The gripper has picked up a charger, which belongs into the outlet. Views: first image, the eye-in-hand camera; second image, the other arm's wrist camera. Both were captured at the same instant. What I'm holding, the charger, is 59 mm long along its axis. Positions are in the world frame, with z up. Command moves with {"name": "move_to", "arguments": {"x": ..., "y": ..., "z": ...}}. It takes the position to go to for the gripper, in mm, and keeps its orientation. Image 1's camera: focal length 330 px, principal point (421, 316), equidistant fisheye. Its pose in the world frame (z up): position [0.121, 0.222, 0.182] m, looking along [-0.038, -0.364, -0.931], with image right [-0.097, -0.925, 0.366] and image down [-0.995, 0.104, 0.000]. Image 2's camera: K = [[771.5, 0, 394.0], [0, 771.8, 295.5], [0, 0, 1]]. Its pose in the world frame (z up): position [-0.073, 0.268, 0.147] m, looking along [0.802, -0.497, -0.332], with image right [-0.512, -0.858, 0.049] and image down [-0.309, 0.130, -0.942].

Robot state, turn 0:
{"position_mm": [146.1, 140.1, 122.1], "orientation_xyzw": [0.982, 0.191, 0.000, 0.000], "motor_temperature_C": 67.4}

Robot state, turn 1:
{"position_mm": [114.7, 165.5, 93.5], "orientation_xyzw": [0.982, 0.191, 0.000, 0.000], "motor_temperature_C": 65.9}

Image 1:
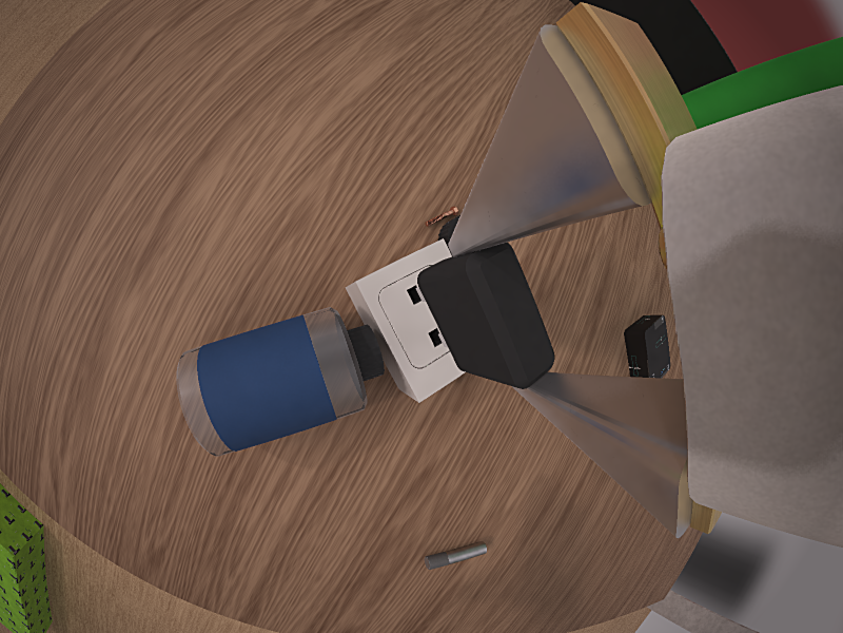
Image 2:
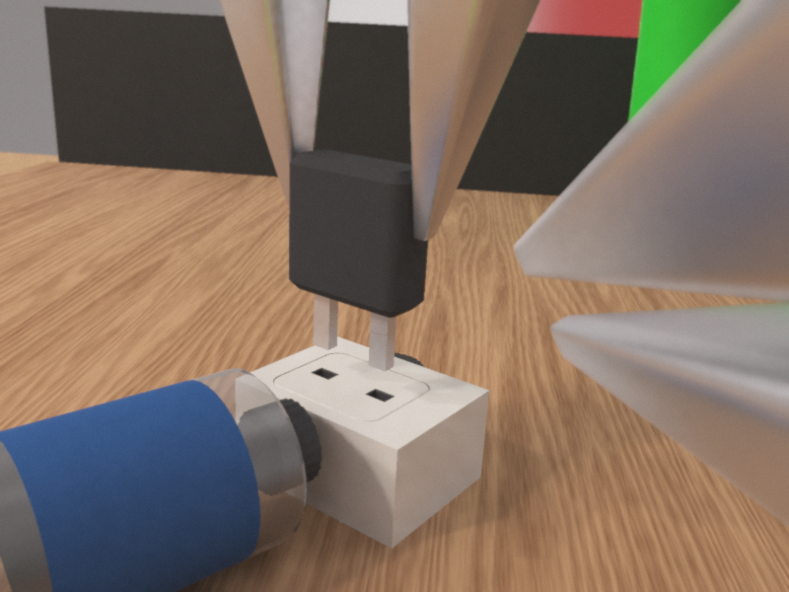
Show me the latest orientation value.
[0.982, 0.191, 0.000, 0.000]
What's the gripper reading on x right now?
114.7
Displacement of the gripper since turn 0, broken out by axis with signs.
[-31.4, 25.4, -28.6]
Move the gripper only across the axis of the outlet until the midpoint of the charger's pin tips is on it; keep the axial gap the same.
{"name": "move_to", "arguments": {"x": 114.5, "y": 165.5, "z": 93.5}}
